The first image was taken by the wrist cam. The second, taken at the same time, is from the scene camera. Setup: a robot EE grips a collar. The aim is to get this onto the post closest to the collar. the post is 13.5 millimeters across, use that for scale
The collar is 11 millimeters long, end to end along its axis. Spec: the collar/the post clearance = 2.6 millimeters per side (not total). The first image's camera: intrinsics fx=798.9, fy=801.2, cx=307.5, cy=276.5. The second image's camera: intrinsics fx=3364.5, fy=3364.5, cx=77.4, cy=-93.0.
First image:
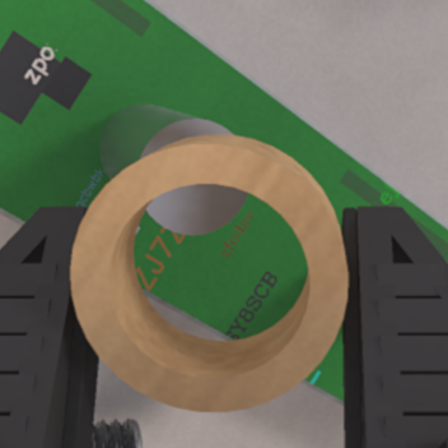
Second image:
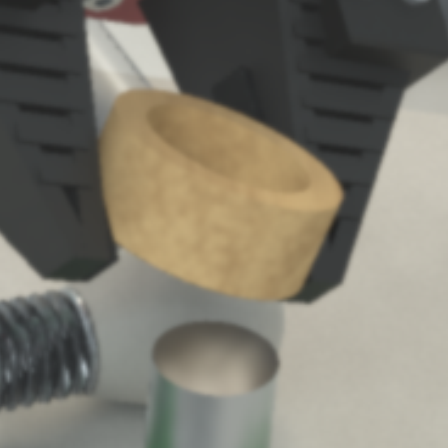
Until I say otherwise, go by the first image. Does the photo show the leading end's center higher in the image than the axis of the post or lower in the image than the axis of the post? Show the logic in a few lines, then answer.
Leading end at (221, 257), post at (195, 178)
Gap along the axis ≈ 10.9 mm
Pushed straight on, it lands at (196, 236)
Its miss has a component of 58.2 px down in the image
Scale that way ≈ 8.45 px/mm
Offset = 58.2 / 8.45 = 6.9 mm
Final answer: lower

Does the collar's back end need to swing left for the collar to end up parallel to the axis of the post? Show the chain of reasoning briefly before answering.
Leading end at (221, 257)
10 mm back along its center line: (210, 281)
If it were straight, that would be at (250, 281)
The difference has a component of 38.2 px left
At about 10.25 px/mm, that's 38.2 / 10.25 = 3.7 mm
Its back end leans asin(3.7 / 10) = 22° that way, so its leading end points right
Final answer: no

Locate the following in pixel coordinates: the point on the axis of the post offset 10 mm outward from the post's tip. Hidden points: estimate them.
(218, 191)

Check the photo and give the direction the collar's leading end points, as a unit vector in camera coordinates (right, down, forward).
[0.00, -0.25, 0.97]

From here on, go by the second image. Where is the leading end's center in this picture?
(188, 237)

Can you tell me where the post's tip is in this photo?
(215, 357)

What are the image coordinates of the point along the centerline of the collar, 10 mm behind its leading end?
(225, 155)

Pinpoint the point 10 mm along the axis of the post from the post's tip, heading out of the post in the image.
(223, 278)

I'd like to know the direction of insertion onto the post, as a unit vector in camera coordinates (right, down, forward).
[-0.06, 0.88, 0.46]

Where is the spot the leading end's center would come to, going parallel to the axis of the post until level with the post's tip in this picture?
(180, 323)

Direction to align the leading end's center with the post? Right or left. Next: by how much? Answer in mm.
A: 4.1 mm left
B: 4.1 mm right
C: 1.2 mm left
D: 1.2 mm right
B

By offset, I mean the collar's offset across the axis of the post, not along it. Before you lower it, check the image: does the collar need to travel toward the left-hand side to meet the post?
No

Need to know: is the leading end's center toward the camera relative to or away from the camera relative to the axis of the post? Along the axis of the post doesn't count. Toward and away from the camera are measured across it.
away

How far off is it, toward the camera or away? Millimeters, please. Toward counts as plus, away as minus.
-5.6 mm
